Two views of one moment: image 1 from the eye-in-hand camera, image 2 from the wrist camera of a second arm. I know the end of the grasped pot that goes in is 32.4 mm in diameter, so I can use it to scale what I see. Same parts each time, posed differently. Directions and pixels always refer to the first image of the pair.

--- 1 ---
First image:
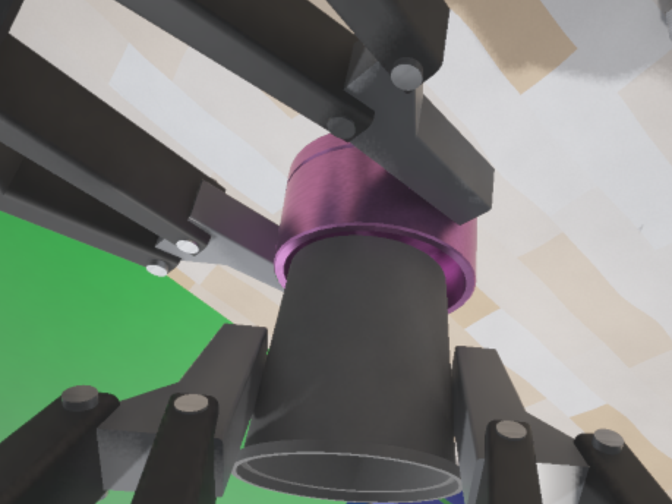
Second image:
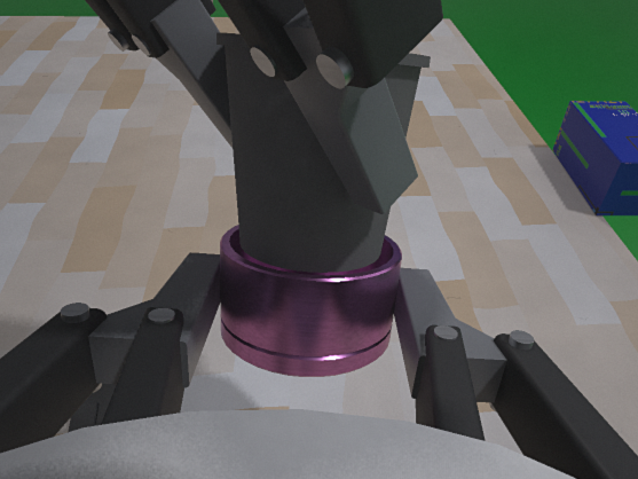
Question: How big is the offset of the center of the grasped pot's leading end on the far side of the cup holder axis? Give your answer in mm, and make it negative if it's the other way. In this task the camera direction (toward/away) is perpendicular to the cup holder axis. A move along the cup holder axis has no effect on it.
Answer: -1.6

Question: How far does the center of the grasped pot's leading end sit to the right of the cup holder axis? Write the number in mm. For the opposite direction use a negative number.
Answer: -1.5

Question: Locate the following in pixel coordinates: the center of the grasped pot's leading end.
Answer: [368, 278]

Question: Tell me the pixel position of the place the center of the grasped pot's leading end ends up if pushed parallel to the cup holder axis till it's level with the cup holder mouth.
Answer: [368, 278]

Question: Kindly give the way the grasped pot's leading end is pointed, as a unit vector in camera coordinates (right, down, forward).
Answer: [0.05, -0.91, 0.41]

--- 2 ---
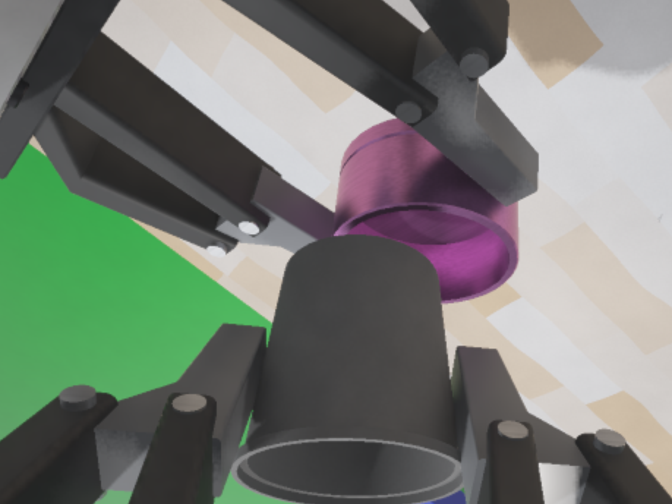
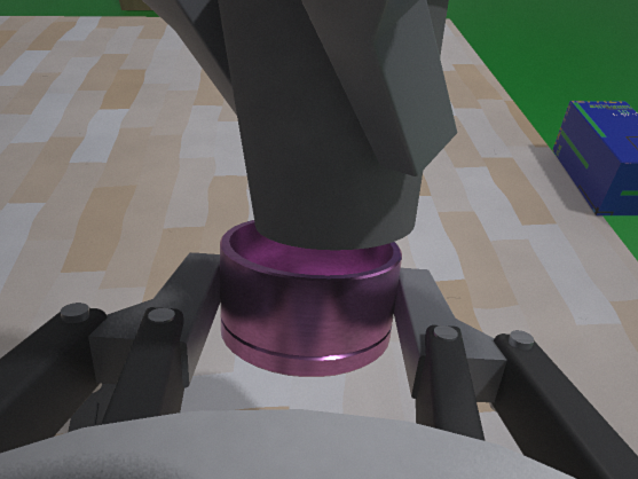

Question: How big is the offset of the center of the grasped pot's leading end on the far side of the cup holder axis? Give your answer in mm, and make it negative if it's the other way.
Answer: -5.6

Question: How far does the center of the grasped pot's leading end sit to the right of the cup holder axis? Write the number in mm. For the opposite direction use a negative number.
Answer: -13.2

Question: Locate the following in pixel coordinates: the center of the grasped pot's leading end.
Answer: [362, 282]

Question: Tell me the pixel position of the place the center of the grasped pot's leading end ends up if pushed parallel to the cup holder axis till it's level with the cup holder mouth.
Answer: [366, 242]

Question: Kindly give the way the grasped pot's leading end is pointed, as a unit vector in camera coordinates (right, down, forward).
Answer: [-0.01, -0.87, 0.49]

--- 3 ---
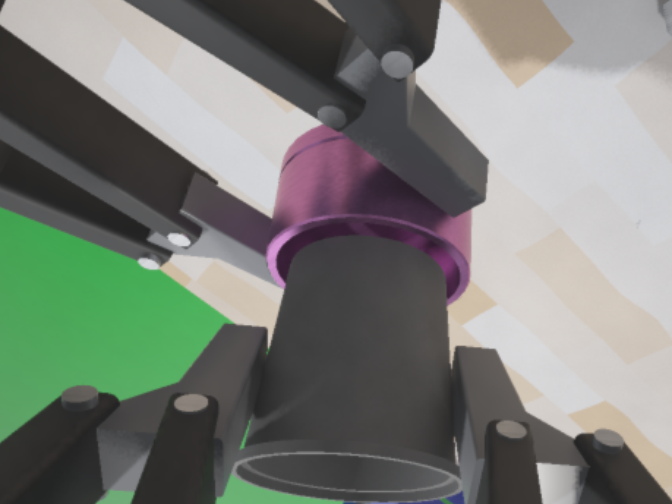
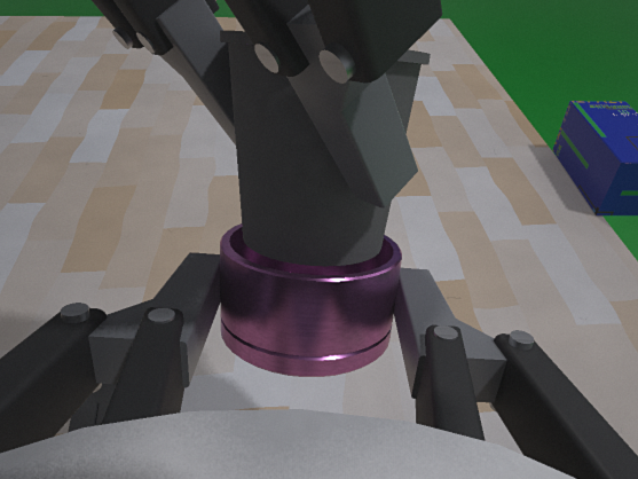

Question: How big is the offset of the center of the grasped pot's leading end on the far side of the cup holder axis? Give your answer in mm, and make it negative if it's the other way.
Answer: 0.0

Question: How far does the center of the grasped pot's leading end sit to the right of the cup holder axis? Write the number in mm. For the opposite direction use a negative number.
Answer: 0.0

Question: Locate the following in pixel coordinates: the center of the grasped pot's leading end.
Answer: [368, 278]

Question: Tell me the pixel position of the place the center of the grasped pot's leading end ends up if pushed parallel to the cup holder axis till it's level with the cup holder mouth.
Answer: [368, 275]

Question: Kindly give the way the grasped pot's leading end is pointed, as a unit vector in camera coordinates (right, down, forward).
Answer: [0.05, -0.91, 0.41]

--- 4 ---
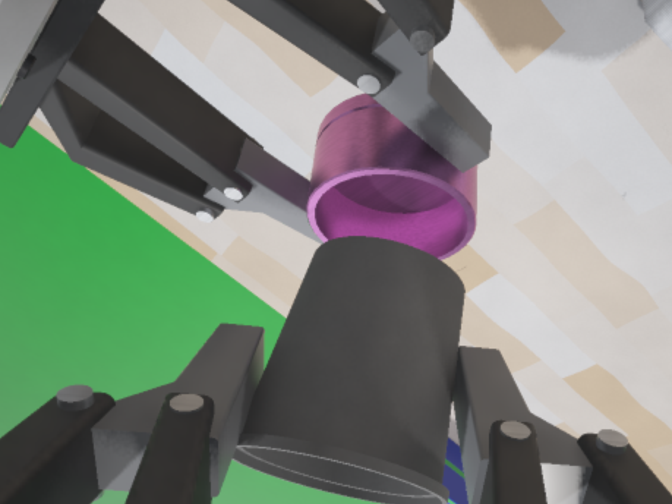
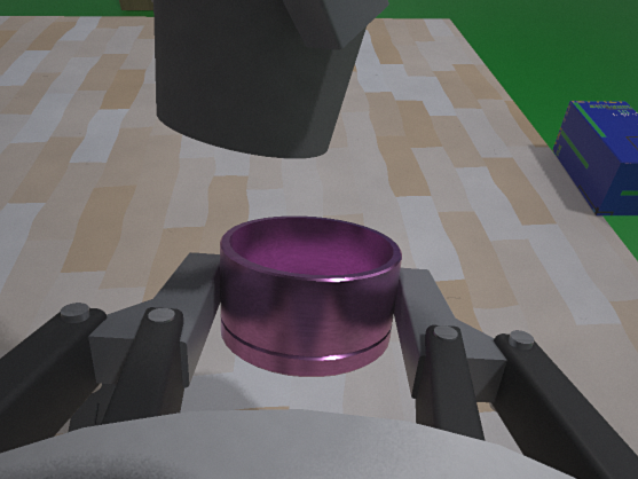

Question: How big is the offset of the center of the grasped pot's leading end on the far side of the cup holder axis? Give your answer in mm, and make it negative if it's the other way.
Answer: -18.3

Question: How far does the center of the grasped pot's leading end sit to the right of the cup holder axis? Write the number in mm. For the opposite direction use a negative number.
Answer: 0.4

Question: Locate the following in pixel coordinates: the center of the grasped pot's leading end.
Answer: [388, 279]

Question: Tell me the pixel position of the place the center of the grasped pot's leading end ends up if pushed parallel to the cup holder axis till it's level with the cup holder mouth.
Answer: [397, 177]

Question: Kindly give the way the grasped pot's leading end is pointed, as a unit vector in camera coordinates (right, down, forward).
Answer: [0.21, -0.90, 0.37]

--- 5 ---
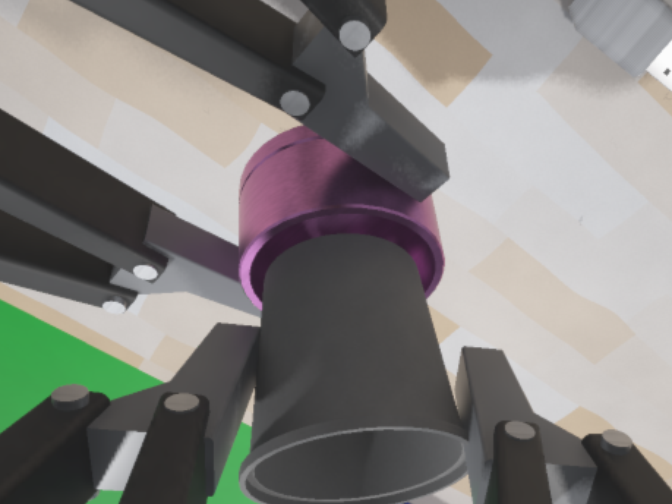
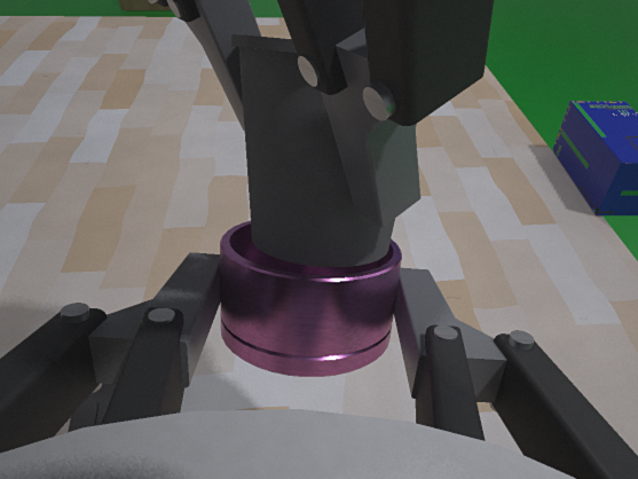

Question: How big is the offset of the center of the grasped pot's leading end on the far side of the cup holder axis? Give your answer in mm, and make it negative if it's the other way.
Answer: 2.1

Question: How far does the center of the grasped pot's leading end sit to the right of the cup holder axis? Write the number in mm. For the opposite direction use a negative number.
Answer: -0.5

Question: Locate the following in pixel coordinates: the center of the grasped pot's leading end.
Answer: [342, 284]

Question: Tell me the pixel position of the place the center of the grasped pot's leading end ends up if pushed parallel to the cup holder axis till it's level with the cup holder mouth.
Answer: [342, 283]

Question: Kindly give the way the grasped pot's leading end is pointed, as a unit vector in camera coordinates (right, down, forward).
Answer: [-0.15, -0.85, 0.51]
